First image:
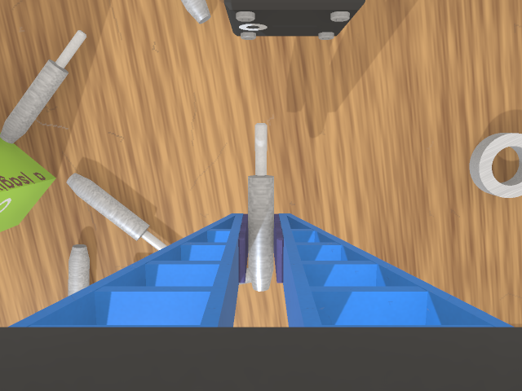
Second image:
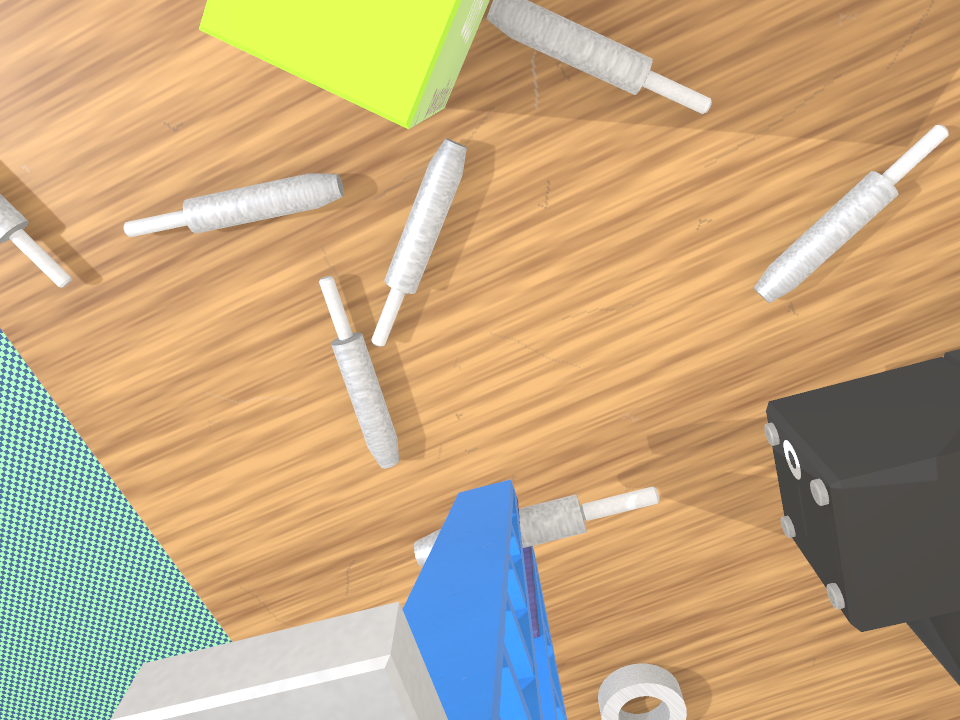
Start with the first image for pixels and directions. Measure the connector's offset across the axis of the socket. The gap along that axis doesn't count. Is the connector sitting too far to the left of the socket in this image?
No

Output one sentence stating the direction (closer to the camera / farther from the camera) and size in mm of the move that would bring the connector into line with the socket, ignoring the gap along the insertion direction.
Move it 3.3 mm closer to the camera.

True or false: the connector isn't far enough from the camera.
False

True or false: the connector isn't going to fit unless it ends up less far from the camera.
True
